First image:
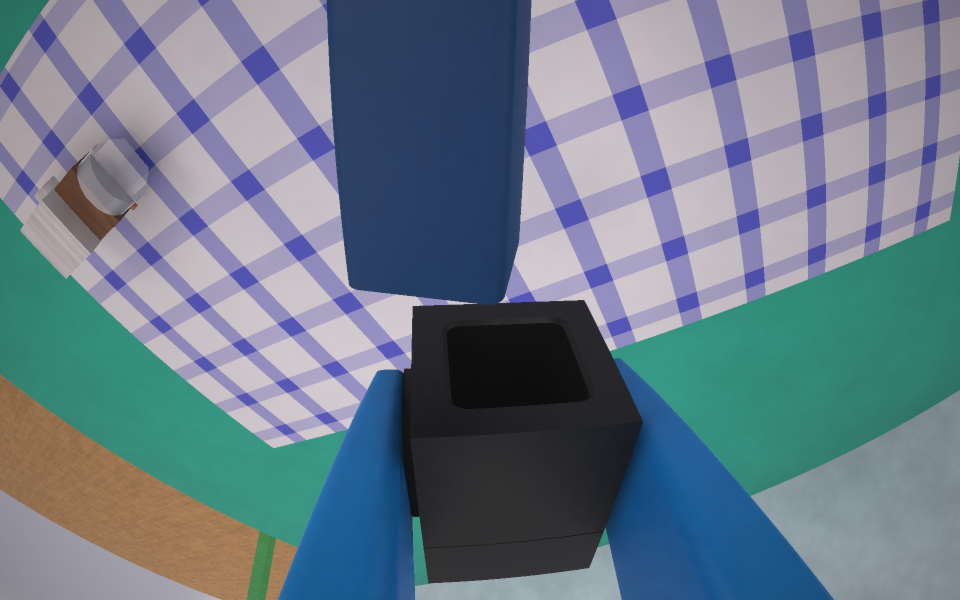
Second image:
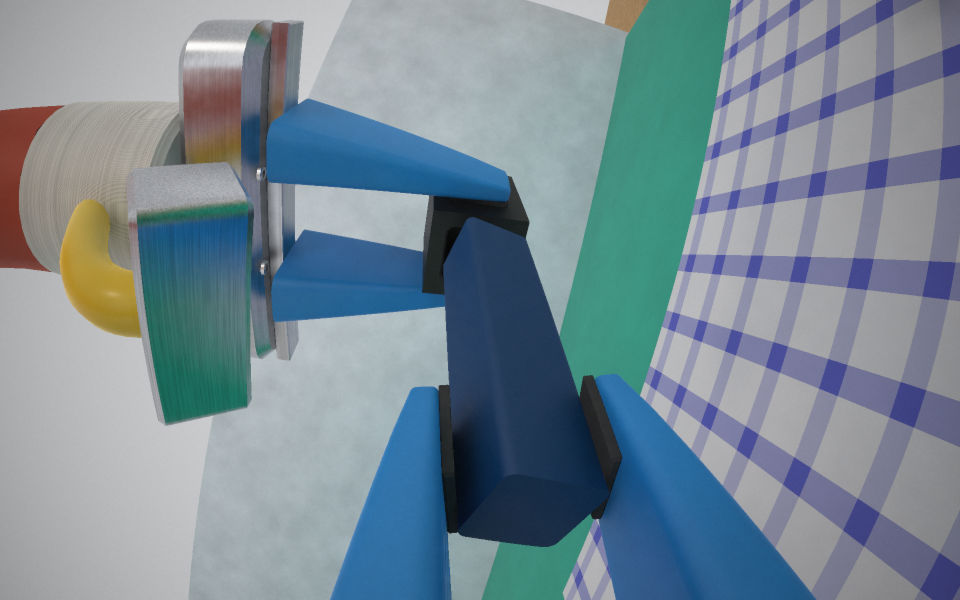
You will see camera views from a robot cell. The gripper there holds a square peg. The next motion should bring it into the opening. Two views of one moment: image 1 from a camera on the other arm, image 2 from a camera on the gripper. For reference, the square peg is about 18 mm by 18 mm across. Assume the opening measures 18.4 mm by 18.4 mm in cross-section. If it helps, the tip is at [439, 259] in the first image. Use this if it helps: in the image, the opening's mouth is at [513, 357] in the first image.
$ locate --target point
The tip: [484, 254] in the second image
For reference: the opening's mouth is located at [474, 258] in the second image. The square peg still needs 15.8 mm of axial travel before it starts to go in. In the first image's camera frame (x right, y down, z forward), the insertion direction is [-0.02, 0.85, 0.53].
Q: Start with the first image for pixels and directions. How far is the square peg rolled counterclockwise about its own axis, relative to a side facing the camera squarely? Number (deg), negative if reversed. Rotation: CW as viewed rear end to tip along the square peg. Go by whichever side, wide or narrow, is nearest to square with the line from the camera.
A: -15

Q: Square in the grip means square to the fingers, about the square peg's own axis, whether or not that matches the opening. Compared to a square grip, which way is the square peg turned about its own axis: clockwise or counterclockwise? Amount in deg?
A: 26 degrees clockwise

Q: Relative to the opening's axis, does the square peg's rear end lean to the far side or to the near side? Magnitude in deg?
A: 0 degrees

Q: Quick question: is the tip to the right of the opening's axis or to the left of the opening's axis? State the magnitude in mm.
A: 10.1 mm left

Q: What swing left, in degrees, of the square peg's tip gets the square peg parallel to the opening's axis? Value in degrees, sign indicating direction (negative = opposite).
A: 0

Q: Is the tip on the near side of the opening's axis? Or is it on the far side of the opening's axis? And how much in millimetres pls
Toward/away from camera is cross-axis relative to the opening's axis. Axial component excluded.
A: 1.1 mm to the near side

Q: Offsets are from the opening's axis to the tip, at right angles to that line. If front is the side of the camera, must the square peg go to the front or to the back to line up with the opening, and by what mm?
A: To the back, 1.1 mm.

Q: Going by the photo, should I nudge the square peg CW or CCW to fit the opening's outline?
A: Nudge it 16° CCW.

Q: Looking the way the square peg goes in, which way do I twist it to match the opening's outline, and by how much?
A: Counterclockwise, 16°
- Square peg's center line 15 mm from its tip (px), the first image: [438, 139]
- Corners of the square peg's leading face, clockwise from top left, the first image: [394, 225], [520, 236], [502, 306], [343, 288]
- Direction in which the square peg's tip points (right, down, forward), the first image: [-0.02, 0.85, 0.53]
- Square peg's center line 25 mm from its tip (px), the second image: [494, 308]
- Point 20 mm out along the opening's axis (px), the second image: [479, 294]
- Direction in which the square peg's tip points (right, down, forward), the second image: [-0.08, -0.56, 0.82]
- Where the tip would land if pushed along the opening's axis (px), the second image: [479, 228]
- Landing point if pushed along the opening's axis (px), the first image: [442, 360]

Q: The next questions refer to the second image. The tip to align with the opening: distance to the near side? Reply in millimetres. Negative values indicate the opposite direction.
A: -9.6

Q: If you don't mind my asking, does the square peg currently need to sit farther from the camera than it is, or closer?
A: farther
